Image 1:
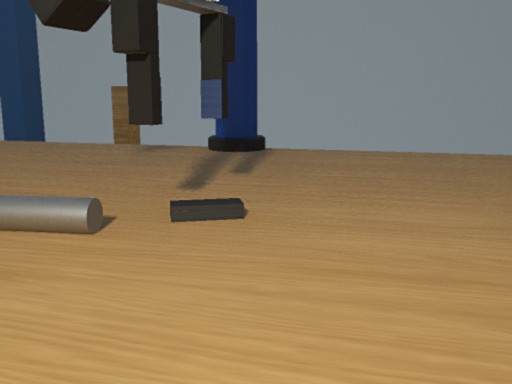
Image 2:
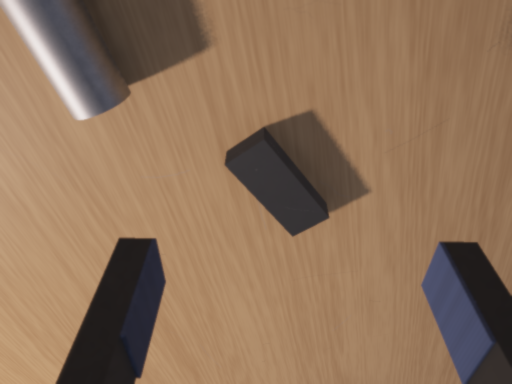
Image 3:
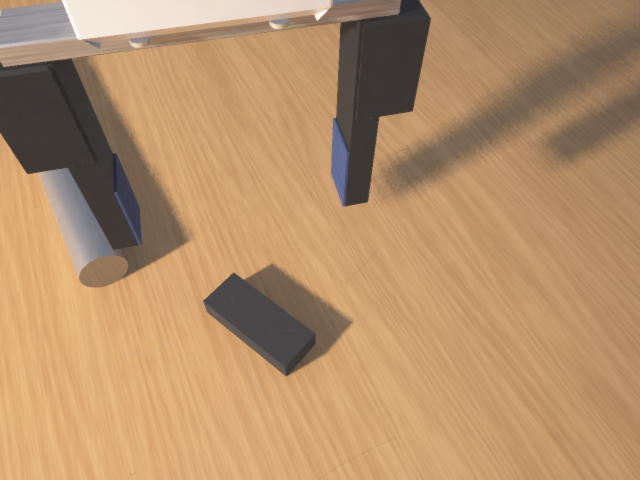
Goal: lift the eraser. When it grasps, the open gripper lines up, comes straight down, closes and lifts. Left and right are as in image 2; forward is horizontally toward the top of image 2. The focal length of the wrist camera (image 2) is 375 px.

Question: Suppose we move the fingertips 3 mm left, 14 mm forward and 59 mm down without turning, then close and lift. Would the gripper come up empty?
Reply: Yes.

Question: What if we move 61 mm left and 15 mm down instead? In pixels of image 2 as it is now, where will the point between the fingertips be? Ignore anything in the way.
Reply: (100, 223)

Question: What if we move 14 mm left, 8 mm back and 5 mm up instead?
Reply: (245, 292)

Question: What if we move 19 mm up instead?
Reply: (299, 319)

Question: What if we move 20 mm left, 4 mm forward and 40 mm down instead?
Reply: (233, 170)
